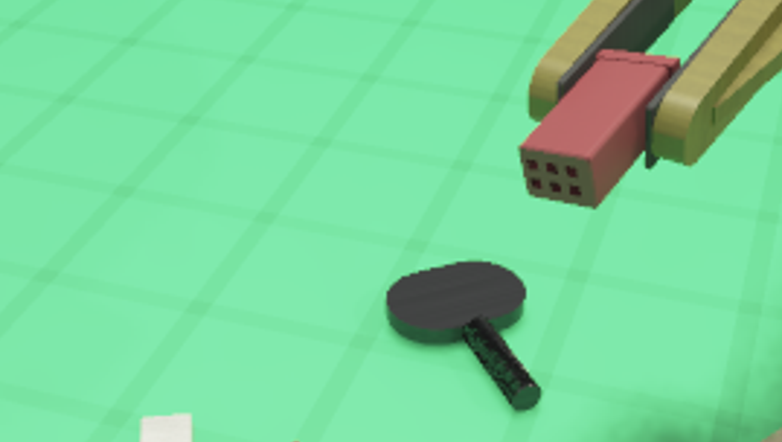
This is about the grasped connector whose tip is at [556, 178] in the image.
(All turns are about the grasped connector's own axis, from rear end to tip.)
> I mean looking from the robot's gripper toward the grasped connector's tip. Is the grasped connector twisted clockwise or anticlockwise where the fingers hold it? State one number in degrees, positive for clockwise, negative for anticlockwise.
+9
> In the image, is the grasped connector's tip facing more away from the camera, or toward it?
toward
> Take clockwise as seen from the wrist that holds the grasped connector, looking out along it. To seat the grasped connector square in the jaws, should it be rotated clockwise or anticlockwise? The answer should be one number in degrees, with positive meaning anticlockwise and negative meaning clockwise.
+9
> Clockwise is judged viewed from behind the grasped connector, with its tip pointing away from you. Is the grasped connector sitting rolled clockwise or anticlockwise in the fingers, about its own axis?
clockwise
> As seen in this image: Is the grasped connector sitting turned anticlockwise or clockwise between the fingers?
anticlockwise
